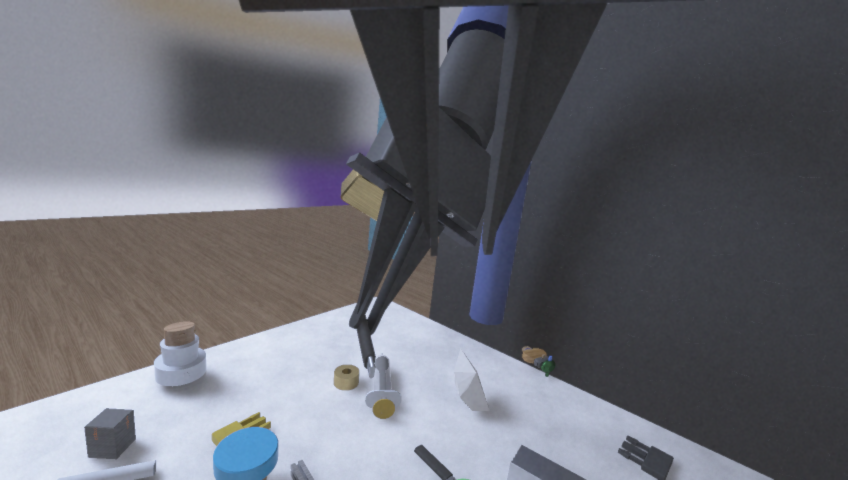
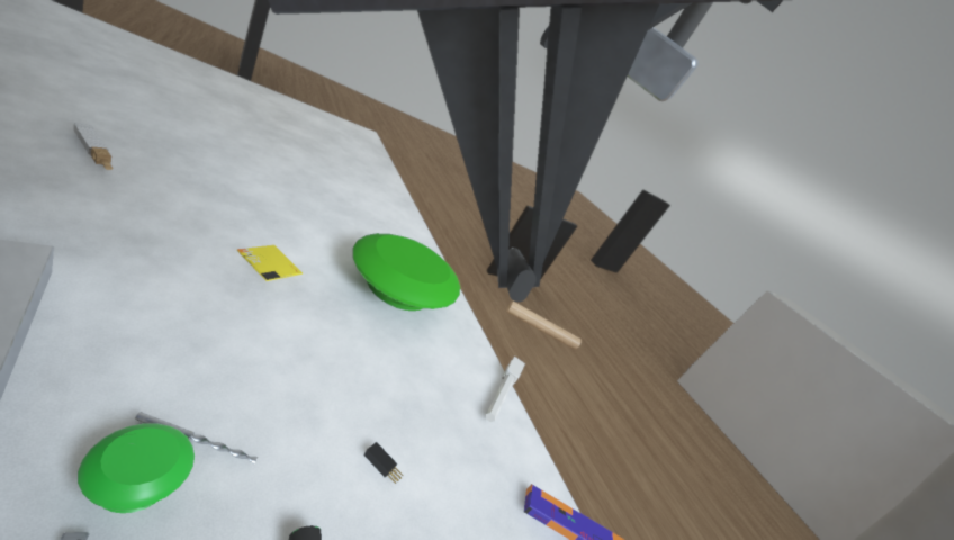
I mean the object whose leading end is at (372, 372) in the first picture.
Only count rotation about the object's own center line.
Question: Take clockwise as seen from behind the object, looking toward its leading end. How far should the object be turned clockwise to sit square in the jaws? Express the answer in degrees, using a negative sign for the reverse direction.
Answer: -31
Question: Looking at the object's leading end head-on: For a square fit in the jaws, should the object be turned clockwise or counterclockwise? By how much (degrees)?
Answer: Clockwise, 31 degrees
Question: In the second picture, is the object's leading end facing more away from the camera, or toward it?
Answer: Away
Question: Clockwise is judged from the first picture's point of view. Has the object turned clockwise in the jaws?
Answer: No
